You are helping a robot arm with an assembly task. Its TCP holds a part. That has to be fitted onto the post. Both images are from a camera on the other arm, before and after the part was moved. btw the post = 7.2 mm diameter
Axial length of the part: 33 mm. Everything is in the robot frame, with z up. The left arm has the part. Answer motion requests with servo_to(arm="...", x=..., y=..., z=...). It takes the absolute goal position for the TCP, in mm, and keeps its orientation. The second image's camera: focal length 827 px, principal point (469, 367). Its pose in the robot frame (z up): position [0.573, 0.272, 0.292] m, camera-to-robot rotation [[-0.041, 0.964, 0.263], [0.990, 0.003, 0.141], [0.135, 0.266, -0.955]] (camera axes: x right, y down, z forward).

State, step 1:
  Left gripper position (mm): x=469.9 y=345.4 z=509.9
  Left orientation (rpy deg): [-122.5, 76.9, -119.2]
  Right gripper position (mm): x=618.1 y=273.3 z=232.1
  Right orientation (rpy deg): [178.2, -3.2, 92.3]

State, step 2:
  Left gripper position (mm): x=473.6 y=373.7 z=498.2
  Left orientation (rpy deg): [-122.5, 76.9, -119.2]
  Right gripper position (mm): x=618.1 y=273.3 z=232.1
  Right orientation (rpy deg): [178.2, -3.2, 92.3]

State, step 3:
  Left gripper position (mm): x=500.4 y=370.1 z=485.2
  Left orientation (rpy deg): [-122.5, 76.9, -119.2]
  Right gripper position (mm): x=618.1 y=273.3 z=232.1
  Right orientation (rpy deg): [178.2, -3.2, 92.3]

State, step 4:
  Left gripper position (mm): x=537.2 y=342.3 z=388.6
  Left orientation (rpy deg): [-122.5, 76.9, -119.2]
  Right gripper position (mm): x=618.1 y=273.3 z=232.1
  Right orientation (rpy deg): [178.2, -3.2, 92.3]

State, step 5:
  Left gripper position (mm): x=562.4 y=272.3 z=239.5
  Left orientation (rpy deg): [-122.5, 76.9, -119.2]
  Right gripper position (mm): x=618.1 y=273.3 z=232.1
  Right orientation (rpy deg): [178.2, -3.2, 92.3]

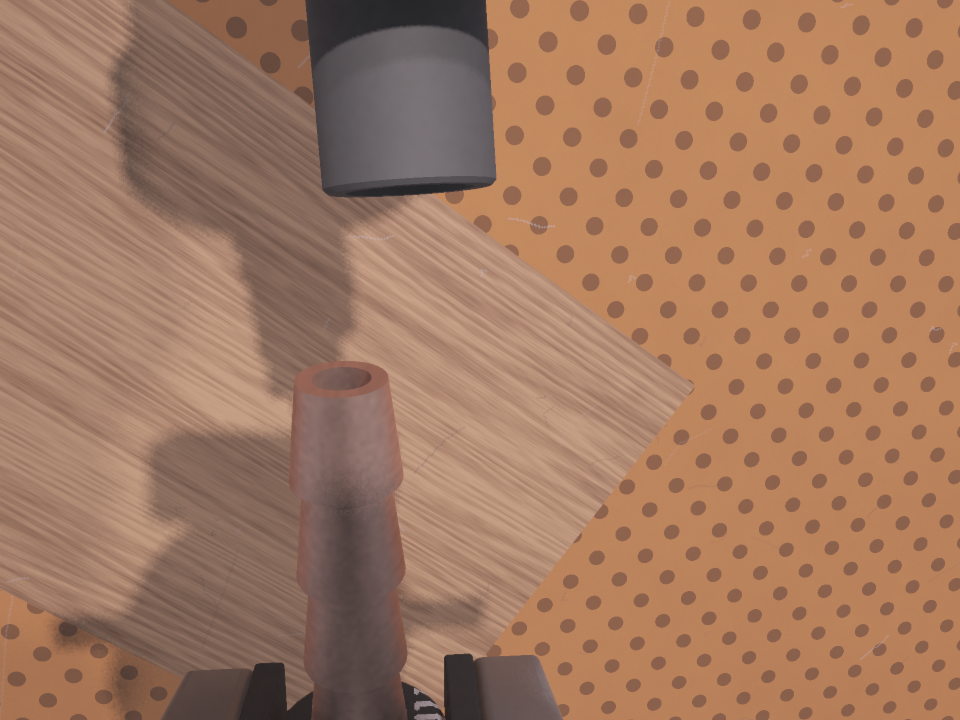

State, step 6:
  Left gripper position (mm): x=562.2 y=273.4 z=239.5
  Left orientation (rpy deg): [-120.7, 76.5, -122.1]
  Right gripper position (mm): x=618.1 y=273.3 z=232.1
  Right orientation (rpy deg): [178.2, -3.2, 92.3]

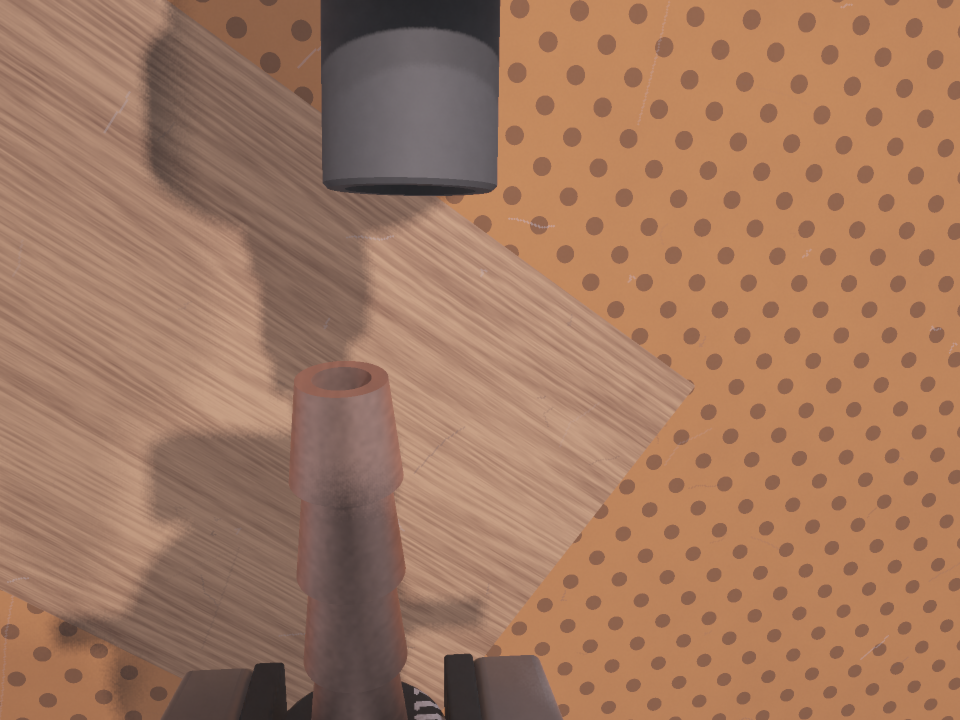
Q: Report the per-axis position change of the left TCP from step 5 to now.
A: x=-0.2 y=1.1 z=0.0

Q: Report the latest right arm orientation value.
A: [178.2, -3.2, 92.3]

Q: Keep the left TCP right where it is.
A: servo_to(arm="left", x=562.2, y=273.4, z=239.5)
